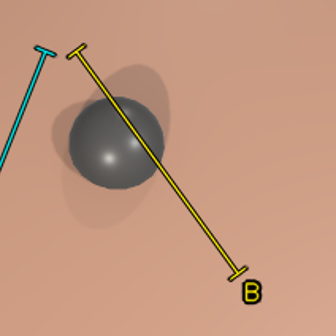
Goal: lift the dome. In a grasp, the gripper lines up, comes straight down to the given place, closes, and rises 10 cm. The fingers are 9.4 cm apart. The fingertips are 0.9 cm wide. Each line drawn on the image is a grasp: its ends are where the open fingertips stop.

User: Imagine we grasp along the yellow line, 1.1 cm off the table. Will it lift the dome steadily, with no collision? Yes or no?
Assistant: No
